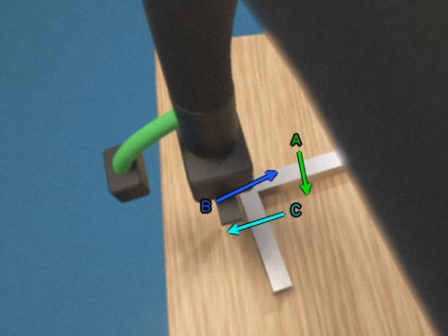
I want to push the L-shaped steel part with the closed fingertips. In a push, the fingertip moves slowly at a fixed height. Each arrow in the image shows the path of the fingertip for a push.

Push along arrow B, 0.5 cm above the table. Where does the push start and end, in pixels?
From [217, 201] to [275, 172]

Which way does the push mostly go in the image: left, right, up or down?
right

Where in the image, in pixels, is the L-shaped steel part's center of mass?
[288, 200]

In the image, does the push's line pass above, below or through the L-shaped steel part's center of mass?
Above it

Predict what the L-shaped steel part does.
It slides, and turns clockwise by about 25° (seen from above).
